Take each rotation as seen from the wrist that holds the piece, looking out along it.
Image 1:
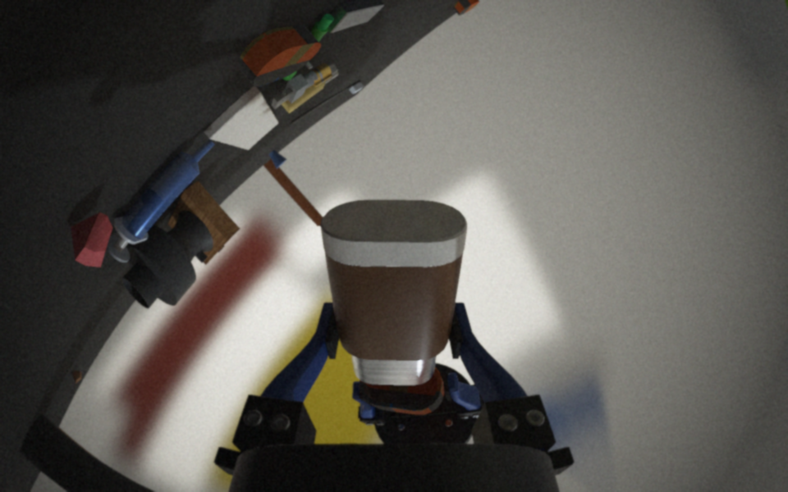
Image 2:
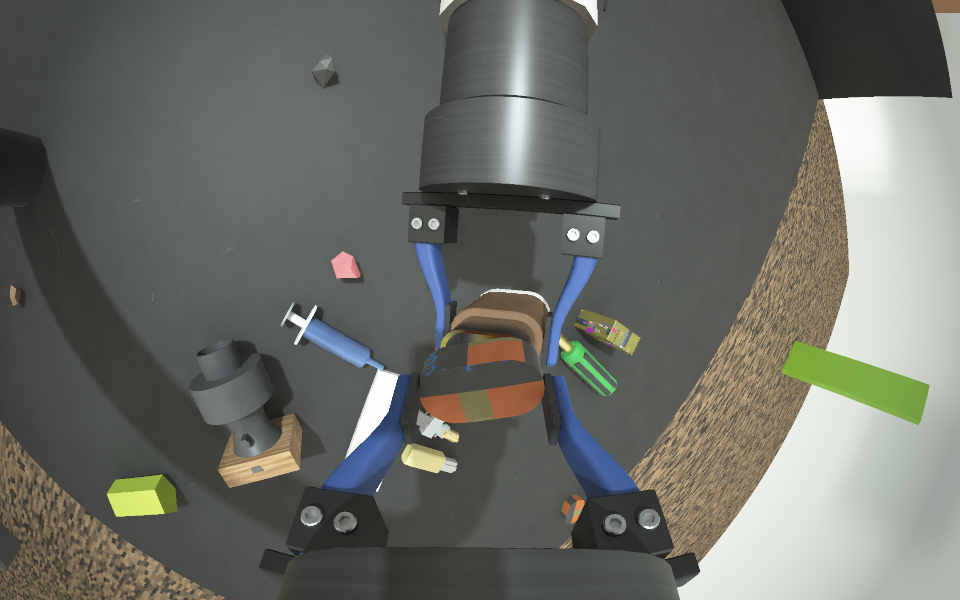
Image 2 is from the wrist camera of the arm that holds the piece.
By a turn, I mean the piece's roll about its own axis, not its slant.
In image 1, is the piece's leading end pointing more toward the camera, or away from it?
toward
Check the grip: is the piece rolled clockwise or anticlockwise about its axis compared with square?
anticlockwise
